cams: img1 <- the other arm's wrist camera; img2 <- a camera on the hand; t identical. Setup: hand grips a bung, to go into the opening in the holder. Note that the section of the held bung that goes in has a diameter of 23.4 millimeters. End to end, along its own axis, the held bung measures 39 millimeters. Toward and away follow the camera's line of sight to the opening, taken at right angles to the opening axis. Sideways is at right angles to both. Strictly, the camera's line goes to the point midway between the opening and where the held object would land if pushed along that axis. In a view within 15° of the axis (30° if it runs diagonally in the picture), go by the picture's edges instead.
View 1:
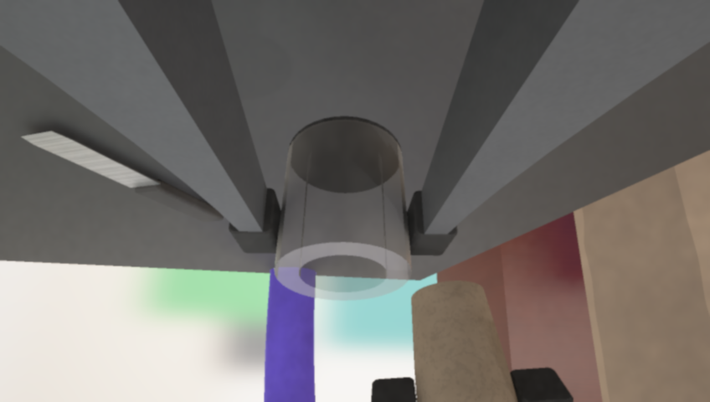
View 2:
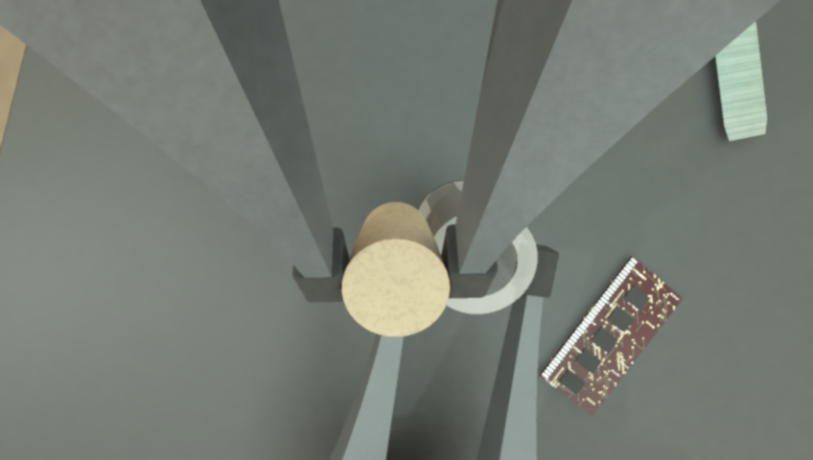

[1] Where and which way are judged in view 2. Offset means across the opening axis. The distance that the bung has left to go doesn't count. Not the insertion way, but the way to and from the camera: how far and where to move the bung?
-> 20.8 mm farther from the camera
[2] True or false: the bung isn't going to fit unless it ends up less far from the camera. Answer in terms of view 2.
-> False
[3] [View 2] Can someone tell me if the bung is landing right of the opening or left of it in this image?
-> It's landing left of it.
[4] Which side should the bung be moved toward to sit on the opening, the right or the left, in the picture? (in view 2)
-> right
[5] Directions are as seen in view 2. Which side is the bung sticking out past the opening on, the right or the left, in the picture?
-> left
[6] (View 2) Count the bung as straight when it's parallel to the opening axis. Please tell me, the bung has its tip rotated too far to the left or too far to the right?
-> Too far to the right.
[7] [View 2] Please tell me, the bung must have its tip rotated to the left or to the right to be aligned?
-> To the left.
